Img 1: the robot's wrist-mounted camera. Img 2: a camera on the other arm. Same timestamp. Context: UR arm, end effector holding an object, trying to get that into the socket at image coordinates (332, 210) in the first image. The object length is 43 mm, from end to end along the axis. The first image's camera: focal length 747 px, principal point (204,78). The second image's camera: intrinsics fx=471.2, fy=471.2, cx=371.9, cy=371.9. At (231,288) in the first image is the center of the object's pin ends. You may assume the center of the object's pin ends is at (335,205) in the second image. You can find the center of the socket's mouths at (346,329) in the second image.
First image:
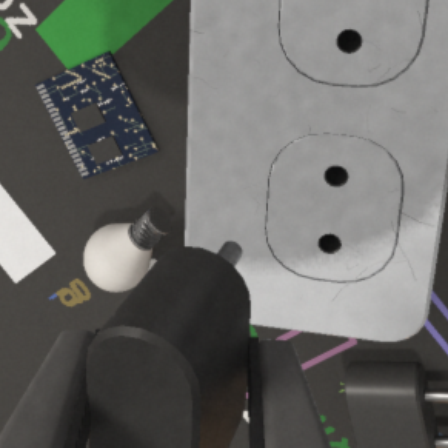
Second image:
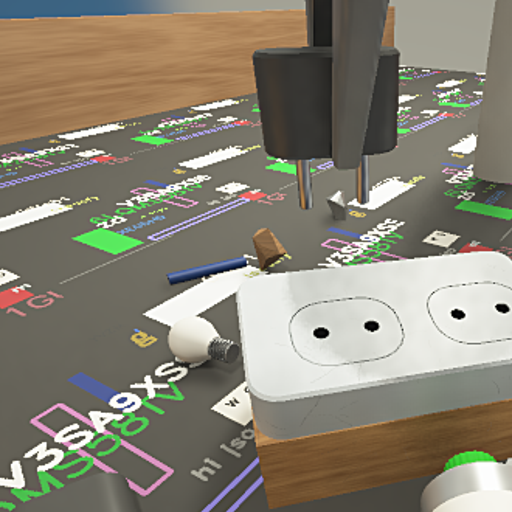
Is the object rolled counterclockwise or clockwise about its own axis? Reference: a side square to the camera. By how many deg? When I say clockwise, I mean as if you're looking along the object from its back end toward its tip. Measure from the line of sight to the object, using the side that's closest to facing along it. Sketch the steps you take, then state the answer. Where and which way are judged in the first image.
Across its tip, its midline runs from (221,286) to (240,291)
Square to the camera, that would run from (222,283) to (240,294)
So it's rolled about 24° counterclockwise
Answer: counterclockwise, 24 degrees
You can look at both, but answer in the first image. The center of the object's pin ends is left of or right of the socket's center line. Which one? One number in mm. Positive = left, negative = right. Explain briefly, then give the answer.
Tip at (231,288), socket at (332,210)
Gap along the axis ≈ 37.8 mm
Pushed straight in, it lands at (251,202)
Its miss has a component of 82.0 px left
Scale that way ≈ 4.01 px/mm
Offset = 82.0 / 4.01 = 20.4 mm
Answer: 20.4
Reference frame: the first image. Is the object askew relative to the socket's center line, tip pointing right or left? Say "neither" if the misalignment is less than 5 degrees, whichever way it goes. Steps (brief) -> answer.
Tip at (231,288)
30 mm back along its center line: (172,385)
If it were straight, that would be at (207,391)
The difference has a component of 36.1 px left
At about 5.86 px/mm, that's 36.1 / 5.86 = 6.2 mm
Its back end leans asin(6.2 / 30) = 12° that way, so its tip points right
Answer: right
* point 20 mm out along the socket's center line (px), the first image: (332,253)
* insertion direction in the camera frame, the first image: [0.17, -0.32, 0.93]
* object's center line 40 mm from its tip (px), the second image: (327,61)
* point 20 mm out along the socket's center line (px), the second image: (348,287)
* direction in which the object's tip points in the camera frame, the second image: [0.00, 0.78, 0.63]
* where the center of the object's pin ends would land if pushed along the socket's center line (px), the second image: (334,293)
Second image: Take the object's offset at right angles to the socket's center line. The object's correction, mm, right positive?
4.7 mm
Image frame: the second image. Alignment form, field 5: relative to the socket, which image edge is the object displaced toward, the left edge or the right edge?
Left edge
